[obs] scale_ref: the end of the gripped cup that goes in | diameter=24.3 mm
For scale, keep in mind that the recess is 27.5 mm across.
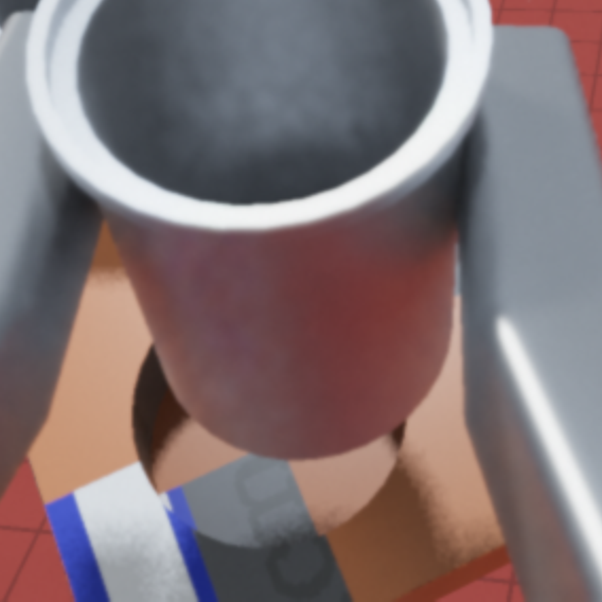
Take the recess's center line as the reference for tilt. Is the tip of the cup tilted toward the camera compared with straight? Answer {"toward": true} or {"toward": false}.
{"toward": true}

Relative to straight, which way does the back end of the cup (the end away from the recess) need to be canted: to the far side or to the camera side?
Camera side

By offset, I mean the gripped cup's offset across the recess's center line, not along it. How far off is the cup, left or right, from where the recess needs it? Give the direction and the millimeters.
4.4 mm right

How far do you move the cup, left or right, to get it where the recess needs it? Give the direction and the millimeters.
4.4 mm left

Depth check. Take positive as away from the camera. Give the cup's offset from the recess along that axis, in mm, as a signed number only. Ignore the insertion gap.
-1.4
